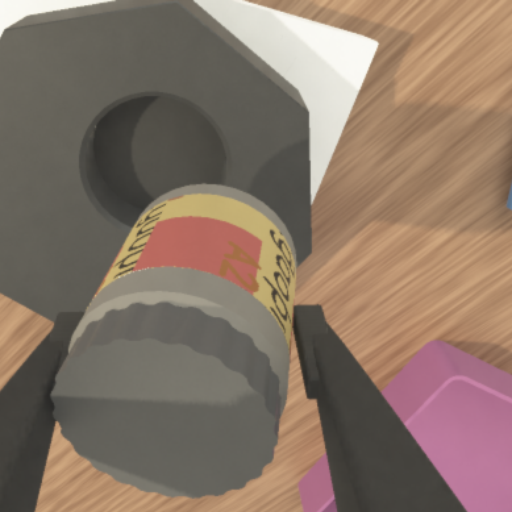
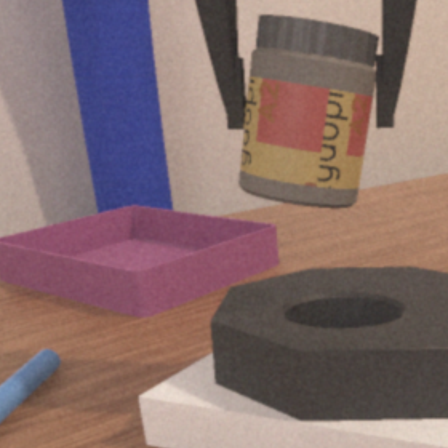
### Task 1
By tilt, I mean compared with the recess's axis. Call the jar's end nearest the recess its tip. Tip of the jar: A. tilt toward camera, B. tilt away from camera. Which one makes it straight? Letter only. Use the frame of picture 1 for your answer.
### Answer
B

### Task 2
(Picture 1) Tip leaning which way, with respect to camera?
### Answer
Toward the camera.

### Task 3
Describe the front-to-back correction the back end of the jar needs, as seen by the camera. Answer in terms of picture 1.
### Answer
Leaning toward the camera

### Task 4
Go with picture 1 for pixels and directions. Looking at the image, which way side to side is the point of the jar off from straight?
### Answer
Right

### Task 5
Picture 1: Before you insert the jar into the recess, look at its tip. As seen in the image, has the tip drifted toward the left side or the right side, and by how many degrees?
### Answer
The right side, 9.3 degrees

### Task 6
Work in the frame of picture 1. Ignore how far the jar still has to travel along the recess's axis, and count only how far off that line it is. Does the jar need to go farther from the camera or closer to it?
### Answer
Closer to the camera, by 7 mm.

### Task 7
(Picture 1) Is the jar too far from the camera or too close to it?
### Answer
Too far from the camera, by 7 mm.

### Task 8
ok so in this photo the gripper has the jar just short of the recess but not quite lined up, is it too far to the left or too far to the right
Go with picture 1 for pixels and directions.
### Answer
too far to the right

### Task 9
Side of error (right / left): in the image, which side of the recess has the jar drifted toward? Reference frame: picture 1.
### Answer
Right
